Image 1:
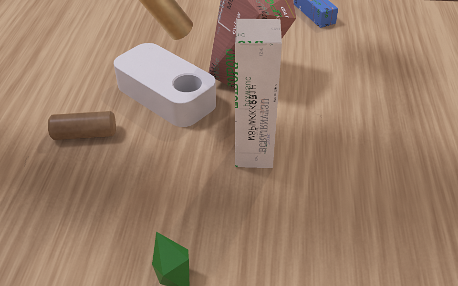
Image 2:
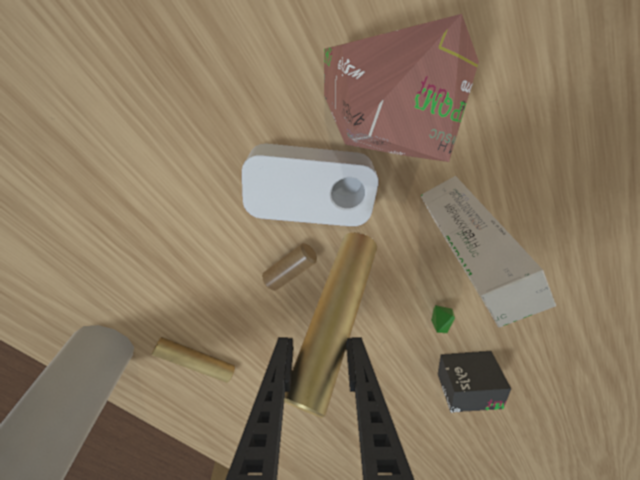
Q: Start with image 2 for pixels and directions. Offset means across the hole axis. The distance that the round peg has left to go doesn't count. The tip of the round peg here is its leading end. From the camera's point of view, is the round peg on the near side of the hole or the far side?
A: The far side.
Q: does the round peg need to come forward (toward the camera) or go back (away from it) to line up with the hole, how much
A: forward, 4.2 mm
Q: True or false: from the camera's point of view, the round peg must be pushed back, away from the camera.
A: False
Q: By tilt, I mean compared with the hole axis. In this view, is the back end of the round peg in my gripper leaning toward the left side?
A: Yes
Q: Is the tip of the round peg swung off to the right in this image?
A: Yes.
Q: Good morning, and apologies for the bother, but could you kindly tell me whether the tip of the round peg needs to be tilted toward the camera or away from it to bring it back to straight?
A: Away
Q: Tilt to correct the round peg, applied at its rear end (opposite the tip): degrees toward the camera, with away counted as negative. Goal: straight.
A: 19°
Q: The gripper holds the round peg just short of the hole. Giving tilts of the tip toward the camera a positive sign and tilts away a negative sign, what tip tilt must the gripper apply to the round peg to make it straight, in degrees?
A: -19°
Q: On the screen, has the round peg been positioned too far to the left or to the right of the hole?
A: It has been positioned too far to the right.
